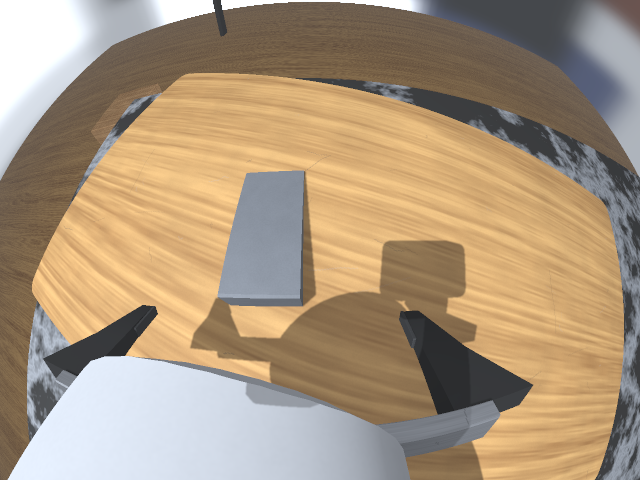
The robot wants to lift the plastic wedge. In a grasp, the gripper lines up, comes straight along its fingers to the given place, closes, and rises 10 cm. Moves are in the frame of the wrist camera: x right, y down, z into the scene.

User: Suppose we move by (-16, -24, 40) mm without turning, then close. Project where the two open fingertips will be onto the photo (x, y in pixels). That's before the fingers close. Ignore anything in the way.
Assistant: (172, 251) and (349, 251)

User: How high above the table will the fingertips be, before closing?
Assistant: 24 mm

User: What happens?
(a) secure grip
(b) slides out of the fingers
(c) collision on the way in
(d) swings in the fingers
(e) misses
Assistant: e

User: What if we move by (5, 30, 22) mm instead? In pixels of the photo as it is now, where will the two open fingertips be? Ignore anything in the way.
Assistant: (194, 353) and (391, 357)

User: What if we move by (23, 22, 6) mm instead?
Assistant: (211, 356) and (439, 352)

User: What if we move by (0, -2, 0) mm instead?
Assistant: (156, 306) and (399, 311)

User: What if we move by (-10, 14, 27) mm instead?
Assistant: (172, 320) and (361, 327)
